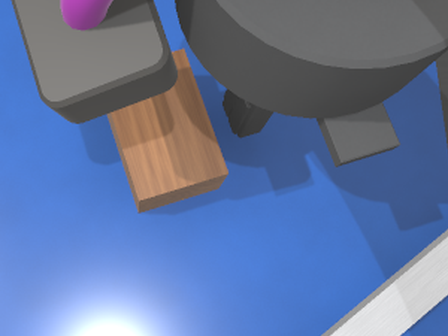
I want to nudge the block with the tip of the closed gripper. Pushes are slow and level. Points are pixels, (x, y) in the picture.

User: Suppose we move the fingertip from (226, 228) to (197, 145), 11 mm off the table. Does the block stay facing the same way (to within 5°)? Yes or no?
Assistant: No
